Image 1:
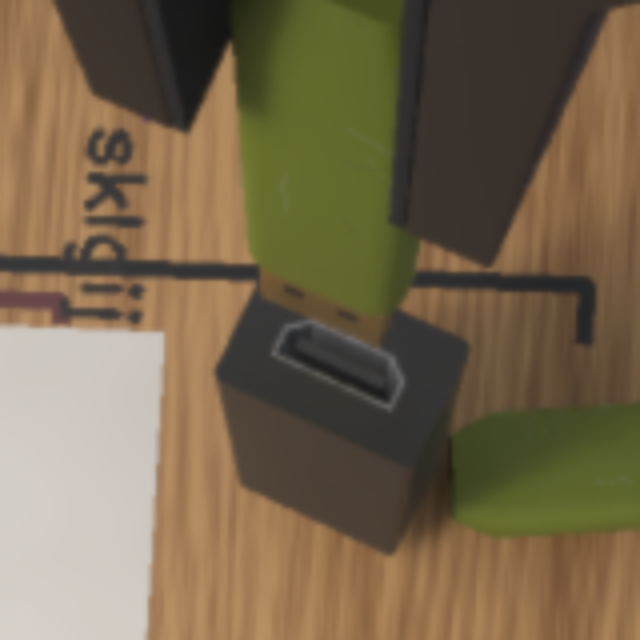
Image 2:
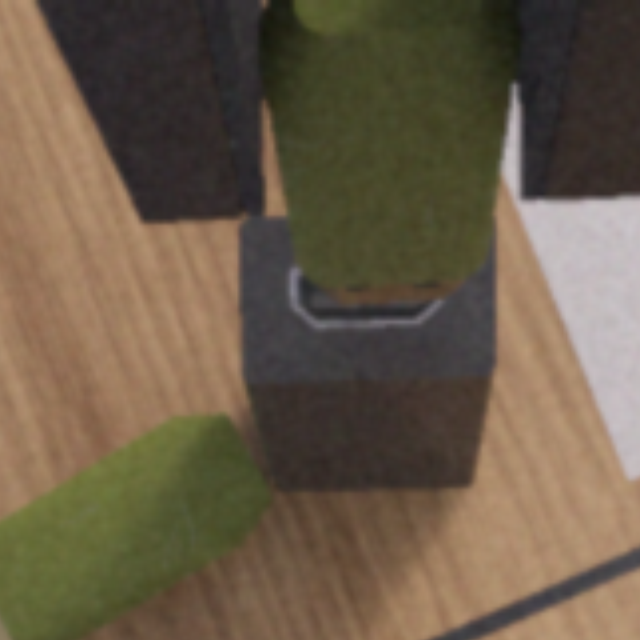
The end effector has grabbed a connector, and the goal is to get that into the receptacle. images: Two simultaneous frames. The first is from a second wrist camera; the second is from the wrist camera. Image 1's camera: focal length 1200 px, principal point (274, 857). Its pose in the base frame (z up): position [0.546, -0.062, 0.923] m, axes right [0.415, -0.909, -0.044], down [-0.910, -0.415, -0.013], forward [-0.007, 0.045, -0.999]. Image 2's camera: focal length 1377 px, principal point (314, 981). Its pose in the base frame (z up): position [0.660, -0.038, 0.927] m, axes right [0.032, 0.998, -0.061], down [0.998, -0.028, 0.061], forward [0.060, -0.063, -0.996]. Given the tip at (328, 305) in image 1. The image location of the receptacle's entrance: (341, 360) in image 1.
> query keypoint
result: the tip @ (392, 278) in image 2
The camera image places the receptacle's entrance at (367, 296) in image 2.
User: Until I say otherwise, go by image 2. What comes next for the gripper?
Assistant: Swing the connector's tail end 3° away from the camera, pivoting on its tip. Shift the connector 2 mm left and 2 mm away from the camera. Then slide it straight in.
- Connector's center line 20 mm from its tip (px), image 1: (334, 192)
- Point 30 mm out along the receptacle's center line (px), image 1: (345, 217)
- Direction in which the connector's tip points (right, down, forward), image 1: [0.02, 0.06, 1.00]
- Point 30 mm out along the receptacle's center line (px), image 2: (358, 129)
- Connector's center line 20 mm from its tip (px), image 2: (390, 179)
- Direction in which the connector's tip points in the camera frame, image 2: [0.06, -0.11, 0.99]
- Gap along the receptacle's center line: 8 mm
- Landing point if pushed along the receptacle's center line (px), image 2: (392, 313)
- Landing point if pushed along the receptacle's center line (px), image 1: (328, 337)

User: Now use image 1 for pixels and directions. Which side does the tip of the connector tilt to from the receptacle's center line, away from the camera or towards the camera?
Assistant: Towards
